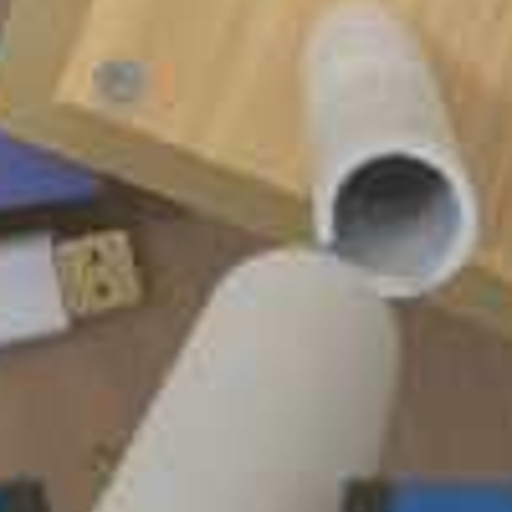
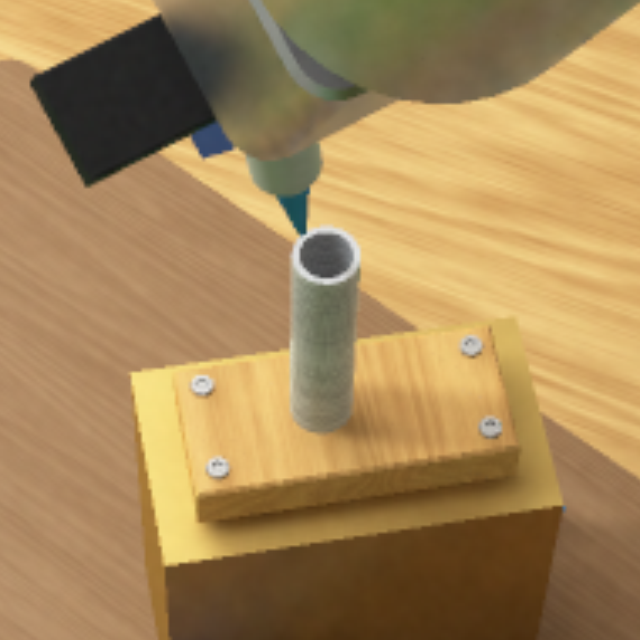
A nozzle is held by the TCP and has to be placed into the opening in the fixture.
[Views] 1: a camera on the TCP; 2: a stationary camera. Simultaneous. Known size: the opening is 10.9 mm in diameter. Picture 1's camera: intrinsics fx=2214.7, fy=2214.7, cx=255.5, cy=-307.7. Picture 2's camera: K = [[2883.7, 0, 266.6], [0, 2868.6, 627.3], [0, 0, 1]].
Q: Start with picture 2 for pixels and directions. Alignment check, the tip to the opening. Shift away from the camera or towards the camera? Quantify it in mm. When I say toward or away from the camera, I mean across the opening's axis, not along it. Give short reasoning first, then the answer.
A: Picture 2: tip at x=301, y=231, opening at x=326, y=255
Picture 1: tip at x=337, y=248, opening at x=395, y=217
Let g be the gap along the axis, d the offset away from picture 2's camera, and s the offset to the right in picture 2
s ≈ -4.9 mm
In picture 2 it looks 4.4 mm out along the axis: 0.55 g + 0.83 d + 0.01 s = 4.4
In picture 1 it looks 1.4 mm out along the axis: 0.29 g - 0.66 d + 0.69 s = 1.4
Solving: g = 11.4 mm, d = -2.2 mm
So: 2.2 mm away

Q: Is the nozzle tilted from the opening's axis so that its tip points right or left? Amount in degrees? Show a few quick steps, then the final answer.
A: Tip at x=301, y=231
20 mm back along its center line: x=288, y=177
If it were straight, that would be at x=303, y=171
The difference has a component of 14.2 px left
At about 5.34 px/mm, that's 14.2 / 5.34 = 2.7 mm
Its rear end leans asin(2.7 / 20) = 8° that way, so its tip points right
So: 8 degrees right

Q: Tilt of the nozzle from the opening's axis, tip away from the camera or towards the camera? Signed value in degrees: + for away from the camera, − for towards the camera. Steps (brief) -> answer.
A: If it were straight, the nozzle would be seen about 34° from end-on
It's seen about 31° from end-on
Its rear end leans 34 - 31 = 3° towards the camera, so its tip points away from the camera
So: 3
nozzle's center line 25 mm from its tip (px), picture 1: x=298, y=351
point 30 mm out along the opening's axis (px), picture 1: x=422, y=341
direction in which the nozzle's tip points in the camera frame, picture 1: [0.14, -0.03, 0.99]
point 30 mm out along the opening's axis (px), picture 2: x=329, y=167
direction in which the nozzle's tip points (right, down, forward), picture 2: [0.13, 0.38, 0.91]
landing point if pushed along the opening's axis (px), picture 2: x=301, y=263
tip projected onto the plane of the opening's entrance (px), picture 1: x=332, y=206

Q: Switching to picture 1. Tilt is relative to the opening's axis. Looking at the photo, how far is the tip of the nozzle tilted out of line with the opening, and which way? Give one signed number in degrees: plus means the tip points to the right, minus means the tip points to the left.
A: 8°
